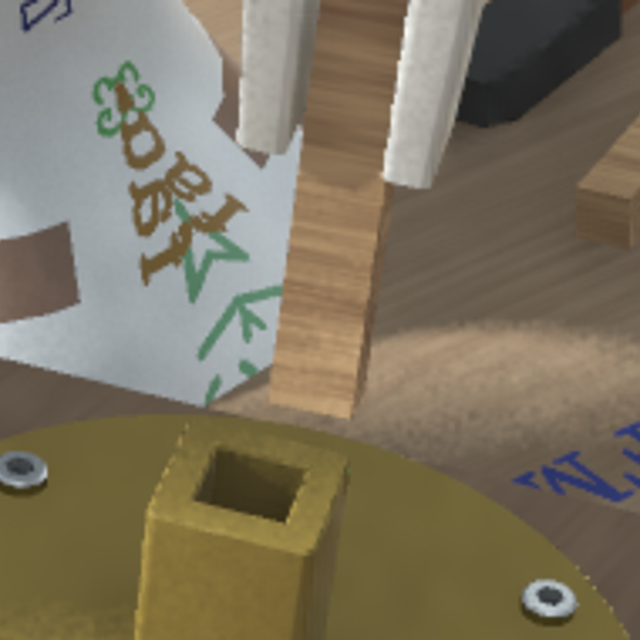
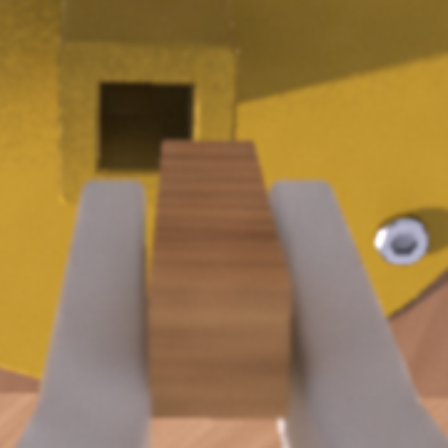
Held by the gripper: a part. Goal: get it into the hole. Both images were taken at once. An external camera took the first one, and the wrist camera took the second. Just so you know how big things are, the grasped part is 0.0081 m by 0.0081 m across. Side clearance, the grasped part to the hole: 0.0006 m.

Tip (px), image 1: [316, 397]
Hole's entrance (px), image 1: [251, 482]
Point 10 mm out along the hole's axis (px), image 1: [261, 401]
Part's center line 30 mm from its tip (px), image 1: [358, 92]
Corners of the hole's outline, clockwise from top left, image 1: [218, 445], [307, 467], [285, 521], [194, 498]
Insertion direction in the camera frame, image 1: [-0.16, 0.72, 0.68]
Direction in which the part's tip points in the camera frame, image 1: [-0.16, 0.87, 0.46]
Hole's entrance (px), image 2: [146, 128]
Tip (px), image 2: [207, 185]
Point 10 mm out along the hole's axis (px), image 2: [148, 173]
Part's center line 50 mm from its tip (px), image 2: [217, 336]
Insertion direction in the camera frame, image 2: [0.00, -0.45, 0.89]
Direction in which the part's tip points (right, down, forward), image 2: [0.04, -0.19, 0.98]
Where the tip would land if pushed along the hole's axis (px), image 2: [201, 130]
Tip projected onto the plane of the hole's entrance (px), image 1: [302, 495]

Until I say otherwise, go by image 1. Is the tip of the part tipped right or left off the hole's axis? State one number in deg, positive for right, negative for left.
0.0

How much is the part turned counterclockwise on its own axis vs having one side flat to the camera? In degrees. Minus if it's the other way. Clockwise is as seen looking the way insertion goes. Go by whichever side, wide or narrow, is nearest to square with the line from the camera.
-7.7

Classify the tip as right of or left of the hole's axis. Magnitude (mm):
Right, 5 mm

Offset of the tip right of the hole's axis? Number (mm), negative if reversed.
5

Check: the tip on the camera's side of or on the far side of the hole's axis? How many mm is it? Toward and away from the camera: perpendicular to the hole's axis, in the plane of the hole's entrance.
Camera's side, 1 mm

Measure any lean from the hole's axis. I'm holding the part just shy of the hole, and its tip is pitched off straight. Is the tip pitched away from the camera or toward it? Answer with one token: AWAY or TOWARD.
TOWARD

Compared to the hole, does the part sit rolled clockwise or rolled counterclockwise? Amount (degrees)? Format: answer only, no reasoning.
Counterclockwise, 0.9°
